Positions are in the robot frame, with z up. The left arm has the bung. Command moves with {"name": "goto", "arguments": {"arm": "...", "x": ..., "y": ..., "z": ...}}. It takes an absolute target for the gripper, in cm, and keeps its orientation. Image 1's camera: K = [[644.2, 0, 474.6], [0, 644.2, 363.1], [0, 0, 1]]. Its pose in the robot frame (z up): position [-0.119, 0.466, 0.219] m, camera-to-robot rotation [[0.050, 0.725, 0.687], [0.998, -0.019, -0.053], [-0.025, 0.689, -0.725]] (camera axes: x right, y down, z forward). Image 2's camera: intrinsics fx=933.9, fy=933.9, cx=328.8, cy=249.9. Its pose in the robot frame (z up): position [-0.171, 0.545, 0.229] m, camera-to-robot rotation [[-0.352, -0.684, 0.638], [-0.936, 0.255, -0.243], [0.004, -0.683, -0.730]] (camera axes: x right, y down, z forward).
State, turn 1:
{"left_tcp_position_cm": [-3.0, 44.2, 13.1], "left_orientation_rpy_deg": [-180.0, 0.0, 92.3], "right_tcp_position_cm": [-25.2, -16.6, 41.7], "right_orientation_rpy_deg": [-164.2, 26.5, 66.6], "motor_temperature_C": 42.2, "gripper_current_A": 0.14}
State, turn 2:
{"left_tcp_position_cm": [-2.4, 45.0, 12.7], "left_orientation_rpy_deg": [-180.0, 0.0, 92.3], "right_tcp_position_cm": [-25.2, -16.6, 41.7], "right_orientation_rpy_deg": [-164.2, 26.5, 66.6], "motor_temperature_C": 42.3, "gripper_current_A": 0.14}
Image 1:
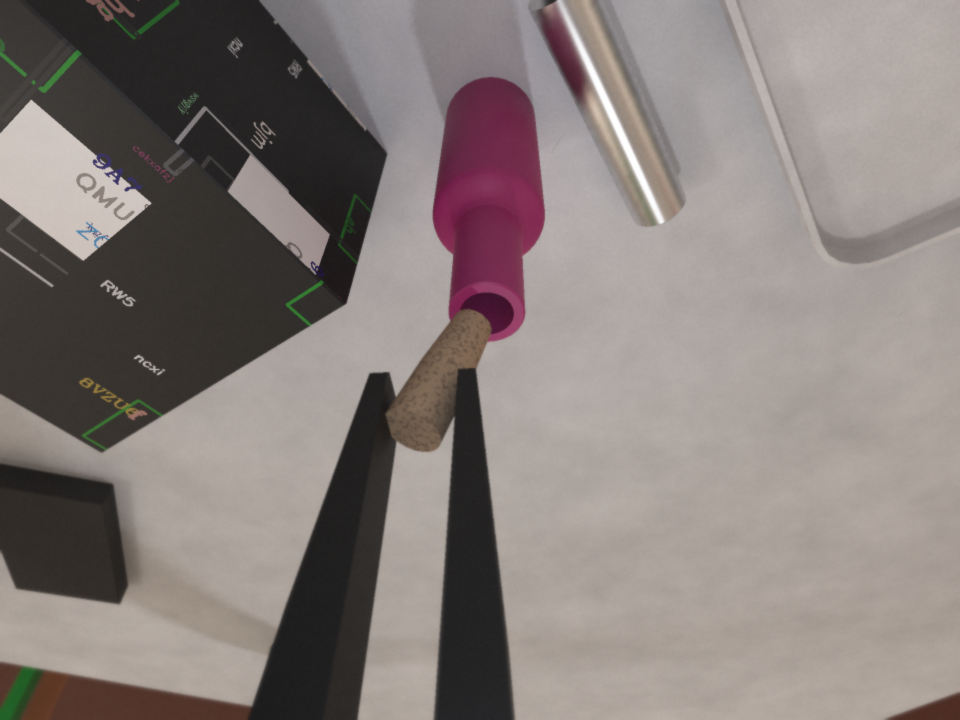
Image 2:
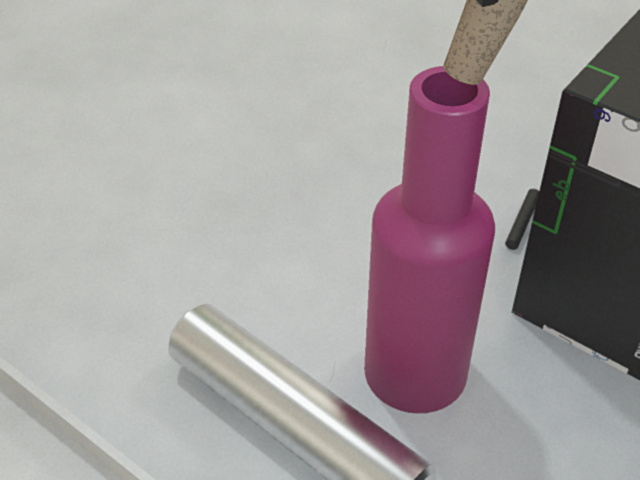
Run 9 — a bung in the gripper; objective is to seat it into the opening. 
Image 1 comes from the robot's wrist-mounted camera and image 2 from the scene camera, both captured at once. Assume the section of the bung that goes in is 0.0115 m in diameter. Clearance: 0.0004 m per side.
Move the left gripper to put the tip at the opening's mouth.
{"name": "goto", "arguments": {"arm": "left", "x": -2.5, "y": 45.3, "z": 12.4}}
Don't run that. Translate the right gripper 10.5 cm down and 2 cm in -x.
{"name": "goto", "arguments": {"arm": "right", "x": -27.2, "y": -16.6, "z": 31.2}}
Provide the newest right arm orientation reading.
[-164.2, 26.5, 66.6]
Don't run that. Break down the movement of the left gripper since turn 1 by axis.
[0.6, 0.8, -0.4]
